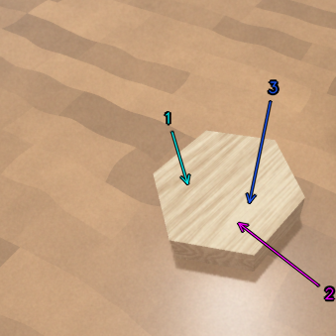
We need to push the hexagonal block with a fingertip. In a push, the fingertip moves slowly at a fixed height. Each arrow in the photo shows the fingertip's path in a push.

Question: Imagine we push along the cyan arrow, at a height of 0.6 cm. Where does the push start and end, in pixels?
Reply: From (172, 132) to (187, 183)

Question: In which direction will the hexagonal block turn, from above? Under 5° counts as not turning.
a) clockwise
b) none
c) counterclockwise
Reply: c
